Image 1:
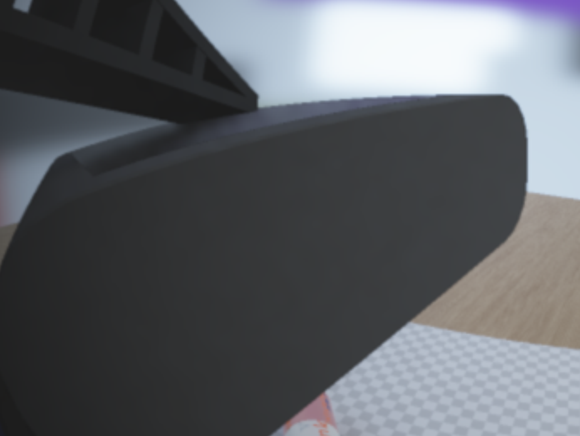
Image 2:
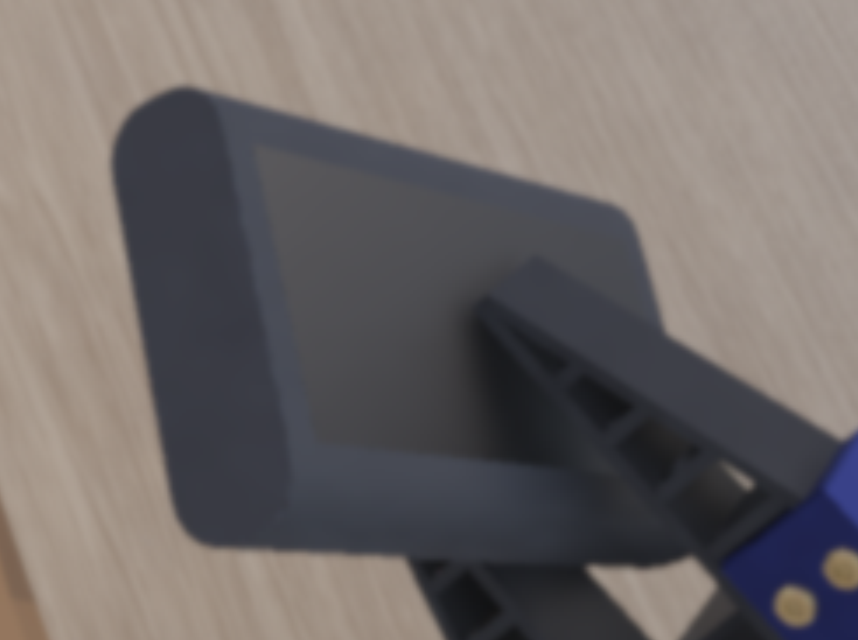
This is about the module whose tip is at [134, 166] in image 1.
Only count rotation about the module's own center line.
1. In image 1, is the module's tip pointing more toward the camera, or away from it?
away

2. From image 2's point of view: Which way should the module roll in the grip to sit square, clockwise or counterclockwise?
counterclockwise
